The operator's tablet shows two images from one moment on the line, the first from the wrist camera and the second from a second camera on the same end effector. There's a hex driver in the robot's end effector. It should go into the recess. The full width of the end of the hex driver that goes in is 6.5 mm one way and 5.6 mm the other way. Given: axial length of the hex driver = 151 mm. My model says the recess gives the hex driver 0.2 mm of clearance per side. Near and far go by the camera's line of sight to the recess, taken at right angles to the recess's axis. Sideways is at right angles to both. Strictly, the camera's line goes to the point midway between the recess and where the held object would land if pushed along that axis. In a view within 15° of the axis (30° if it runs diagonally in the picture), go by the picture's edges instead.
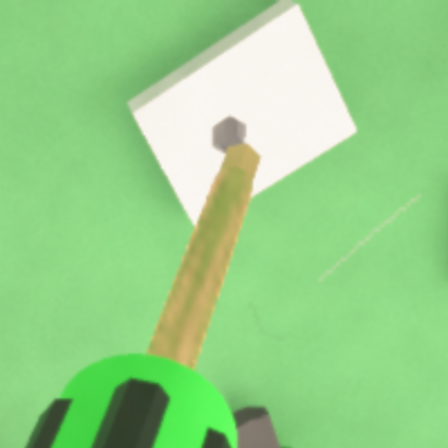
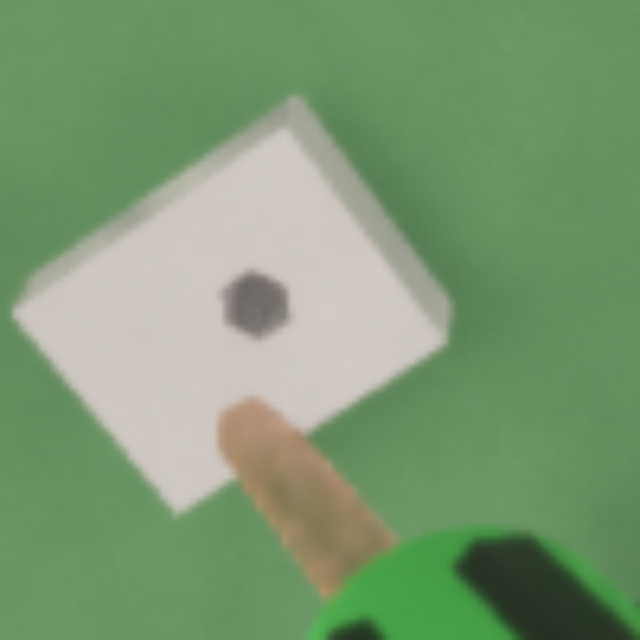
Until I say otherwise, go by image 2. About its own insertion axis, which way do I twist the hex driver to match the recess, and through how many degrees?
Counterclockwise, through 14 degrees.
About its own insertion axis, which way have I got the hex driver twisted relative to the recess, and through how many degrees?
Clockwise, through 14 degrees.
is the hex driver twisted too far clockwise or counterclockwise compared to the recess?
clockwise
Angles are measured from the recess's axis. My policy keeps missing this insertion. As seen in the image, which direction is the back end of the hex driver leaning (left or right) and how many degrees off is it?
Right, 12 degrees
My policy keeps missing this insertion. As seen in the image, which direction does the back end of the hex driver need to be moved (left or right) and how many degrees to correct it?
Left, 12 degrees
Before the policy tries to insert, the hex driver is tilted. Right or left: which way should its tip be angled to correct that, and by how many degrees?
Right, 12 degrees
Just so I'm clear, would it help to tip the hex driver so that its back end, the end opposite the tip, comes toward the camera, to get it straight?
No
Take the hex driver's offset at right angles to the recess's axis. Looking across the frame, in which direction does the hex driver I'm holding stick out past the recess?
To the right.
